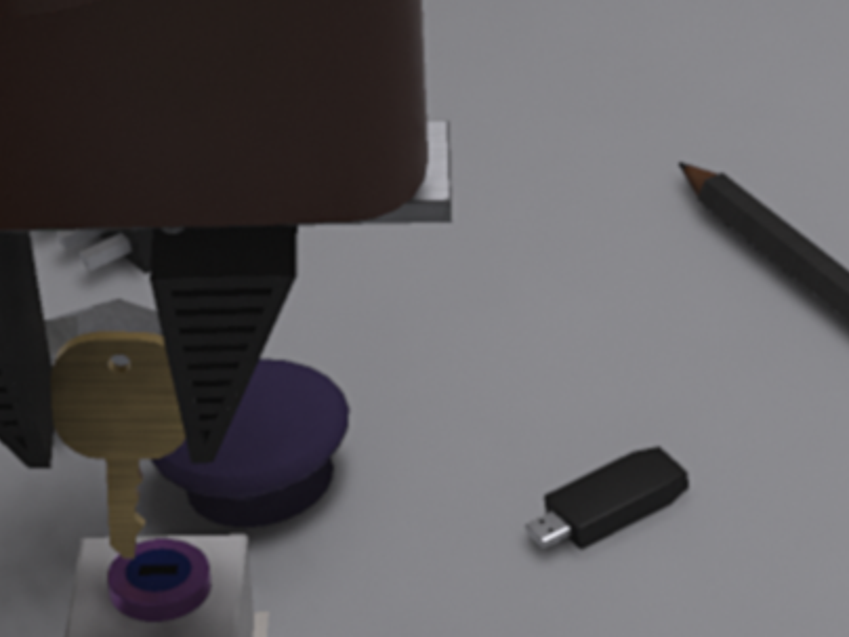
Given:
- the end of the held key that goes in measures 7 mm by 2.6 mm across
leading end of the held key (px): (129, 554)
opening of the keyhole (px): (158, 570)
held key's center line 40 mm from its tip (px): (120, 372)
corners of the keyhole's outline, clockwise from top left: (139, 565), (178, 564), (177, 575), (138, 575)
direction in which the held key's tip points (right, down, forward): [-0.08, 0.90, 0.44]
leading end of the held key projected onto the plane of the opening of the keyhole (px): (130, 567)
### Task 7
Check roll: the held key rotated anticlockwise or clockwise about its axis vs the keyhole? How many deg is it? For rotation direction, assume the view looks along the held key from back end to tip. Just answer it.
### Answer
anticlockwise, 1°
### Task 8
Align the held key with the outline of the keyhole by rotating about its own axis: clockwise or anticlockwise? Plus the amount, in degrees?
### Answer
clockwise, 1°
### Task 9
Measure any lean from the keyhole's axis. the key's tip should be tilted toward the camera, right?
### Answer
no
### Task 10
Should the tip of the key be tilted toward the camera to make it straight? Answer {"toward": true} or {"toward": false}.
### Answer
{"toward": false}
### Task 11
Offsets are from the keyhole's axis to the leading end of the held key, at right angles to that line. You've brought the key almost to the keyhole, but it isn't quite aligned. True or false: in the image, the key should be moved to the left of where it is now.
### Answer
False
